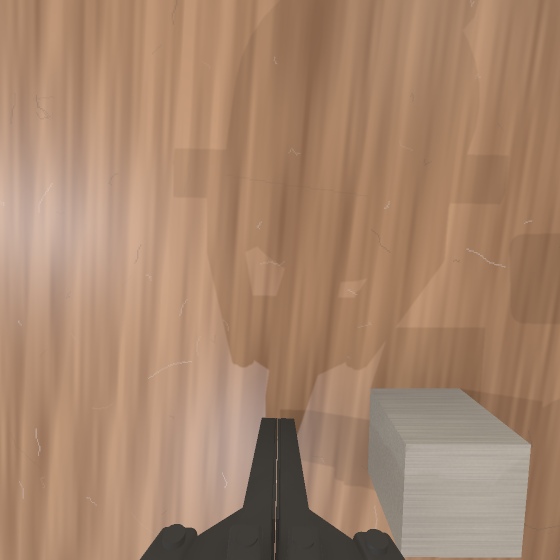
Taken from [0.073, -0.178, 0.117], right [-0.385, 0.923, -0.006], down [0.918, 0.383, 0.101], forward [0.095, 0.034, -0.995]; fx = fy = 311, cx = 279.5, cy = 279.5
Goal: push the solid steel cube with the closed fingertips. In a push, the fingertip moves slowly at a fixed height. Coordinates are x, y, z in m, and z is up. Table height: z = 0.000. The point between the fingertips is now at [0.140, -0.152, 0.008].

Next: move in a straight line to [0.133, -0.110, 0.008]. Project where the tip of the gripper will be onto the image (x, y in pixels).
[389, 469]

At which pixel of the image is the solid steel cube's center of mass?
[434, 460]

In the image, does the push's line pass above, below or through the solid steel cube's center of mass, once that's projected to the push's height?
Below it

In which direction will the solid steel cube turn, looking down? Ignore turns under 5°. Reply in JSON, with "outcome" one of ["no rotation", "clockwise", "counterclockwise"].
{"outcome": "counterclockwise"}

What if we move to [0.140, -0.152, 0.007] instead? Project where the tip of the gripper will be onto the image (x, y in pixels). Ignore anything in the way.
[277, 441]
